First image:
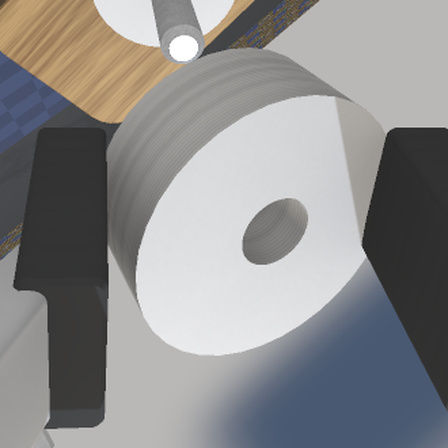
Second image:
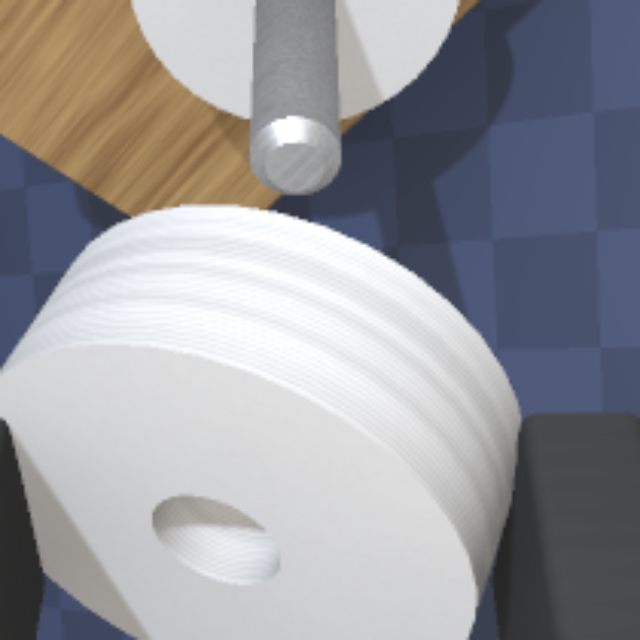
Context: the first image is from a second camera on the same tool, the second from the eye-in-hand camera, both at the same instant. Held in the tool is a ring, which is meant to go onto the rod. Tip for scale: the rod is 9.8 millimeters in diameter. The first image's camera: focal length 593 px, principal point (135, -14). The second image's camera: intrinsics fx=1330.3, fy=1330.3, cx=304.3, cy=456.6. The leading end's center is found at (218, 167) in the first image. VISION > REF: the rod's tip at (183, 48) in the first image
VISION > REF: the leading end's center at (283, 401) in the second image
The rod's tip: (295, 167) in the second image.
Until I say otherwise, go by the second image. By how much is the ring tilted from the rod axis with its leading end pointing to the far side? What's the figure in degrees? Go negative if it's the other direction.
-4
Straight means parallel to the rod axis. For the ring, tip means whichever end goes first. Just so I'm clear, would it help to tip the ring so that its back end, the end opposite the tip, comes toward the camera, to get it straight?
Yes
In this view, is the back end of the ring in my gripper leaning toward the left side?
Yes
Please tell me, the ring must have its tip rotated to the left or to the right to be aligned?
To the left.
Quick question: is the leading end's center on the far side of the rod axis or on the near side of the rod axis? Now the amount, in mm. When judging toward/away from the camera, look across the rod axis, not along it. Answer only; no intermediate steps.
Near side, 1.8 mm
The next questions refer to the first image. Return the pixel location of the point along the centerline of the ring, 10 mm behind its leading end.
(253, 206)
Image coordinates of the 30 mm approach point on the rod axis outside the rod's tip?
(206, 132)
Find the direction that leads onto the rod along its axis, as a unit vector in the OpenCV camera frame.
[-0.05, -0.38, 0.92]
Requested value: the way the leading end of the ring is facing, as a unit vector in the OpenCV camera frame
[-0.38, -0.31, 0.87]
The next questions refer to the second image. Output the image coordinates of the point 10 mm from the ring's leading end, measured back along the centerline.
(241, 488)
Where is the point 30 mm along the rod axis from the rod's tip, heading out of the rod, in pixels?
(295, 363)
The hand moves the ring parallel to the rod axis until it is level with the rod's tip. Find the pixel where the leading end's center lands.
(285, 152)
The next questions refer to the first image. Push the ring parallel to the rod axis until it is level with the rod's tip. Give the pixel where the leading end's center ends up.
(187, 55)
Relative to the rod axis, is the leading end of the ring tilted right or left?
Left
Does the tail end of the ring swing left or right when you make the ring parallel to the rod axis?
Left
